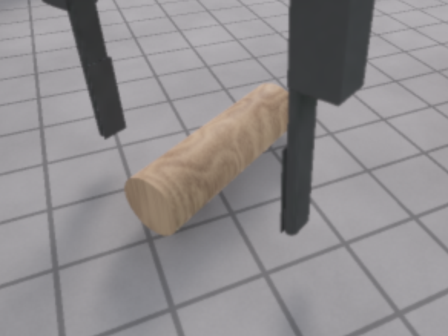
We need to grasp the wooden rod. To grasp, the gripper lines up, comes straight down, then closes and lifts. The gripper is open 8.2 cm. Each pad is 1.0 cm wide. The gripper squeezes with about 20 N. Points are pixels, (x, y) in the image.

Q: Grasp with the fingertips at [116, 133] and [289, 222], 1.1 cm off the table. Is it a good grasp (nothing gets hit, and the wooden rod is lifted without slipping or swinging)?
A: Yes.
